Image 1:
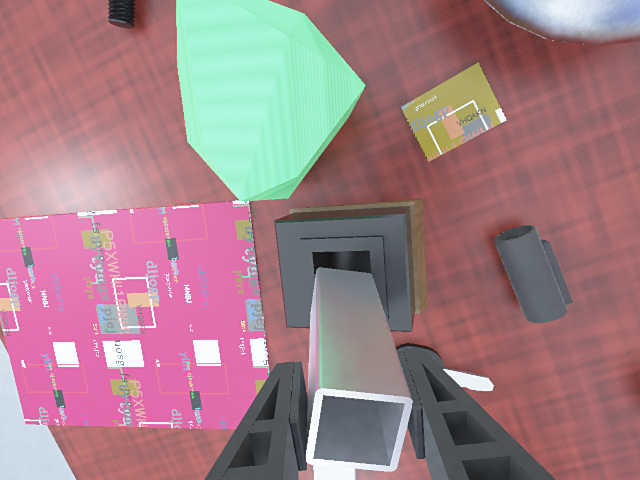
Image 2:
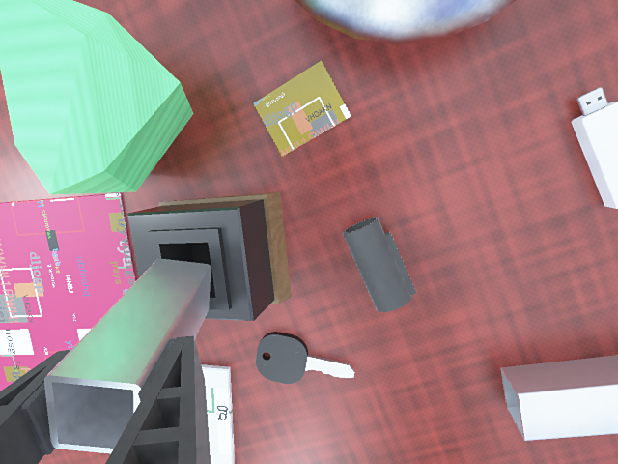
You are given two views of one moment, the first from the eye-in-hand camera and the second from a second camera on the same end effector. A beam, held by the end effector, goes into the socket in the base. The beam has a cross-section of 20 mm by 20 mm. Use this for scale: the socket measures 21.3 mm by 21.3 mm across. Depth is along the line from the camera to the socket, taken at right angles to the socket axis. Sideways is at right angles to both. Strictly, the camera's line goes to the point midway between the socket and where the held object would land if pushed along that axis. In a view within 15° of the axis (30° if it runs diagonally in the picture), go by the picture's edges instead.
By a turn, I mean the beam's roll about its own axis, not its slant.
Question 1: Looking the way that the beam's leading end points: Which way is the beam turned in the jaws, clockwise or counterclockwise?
Clockwise
